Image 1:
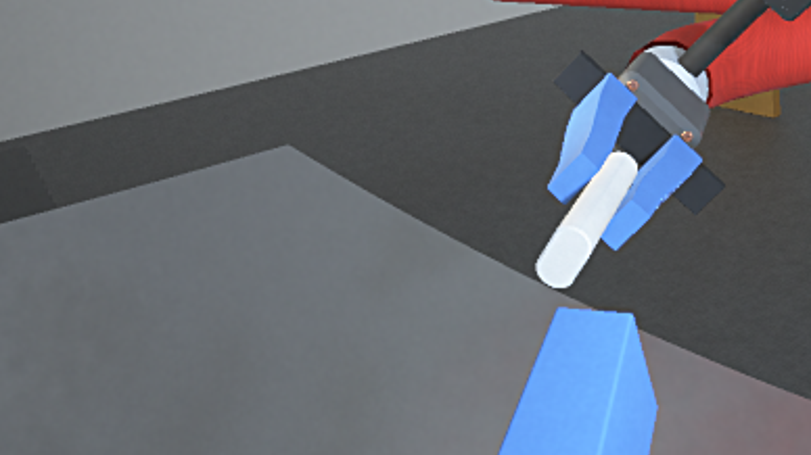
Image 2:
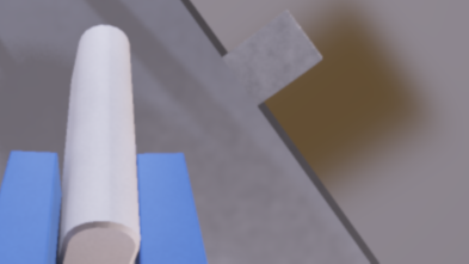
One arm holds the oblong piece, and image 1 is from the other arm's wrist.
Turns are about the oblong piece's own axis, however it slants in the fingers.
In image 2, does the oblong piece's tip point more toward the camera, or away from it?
Away

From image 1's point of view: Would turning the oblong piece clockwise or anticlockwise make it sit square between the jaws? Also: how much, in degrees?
Clockwise, 11°

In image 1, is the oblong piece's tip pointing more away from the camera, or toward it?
Toward
